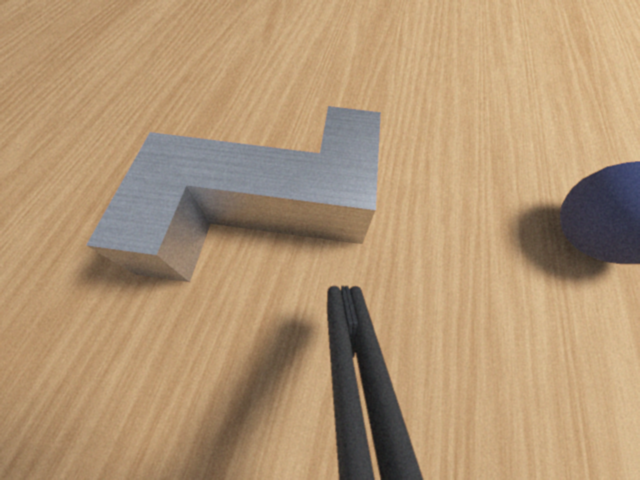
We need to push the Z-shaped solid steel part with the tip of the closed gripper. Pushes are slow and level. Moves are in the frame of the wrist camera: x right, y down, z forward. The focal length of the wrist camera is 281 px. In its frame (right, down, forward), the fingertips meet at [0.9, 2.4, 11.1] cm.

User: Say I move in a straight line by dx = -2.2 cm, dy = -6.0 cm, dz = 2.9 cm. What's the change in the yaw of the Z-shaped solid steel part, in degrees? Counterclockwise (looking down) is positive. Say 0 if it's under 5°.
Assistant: 23
